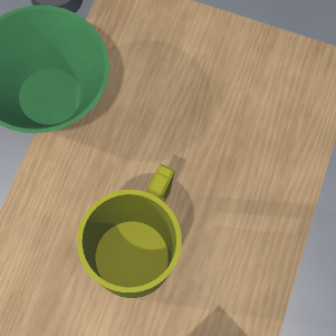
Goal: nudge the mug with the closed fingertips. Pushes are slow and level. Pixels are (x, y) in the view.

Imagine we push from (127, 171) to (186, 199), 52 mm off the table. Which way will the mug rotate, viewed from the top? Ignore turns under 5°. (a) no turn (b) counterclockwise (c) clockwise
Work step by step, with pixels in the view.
In the view, it goes mostly right.
The center of mass is at (134, 243).
The push's line passes above the center of mass.
Pushing right, above the center of mass, turns it clockwise.
Answer: c
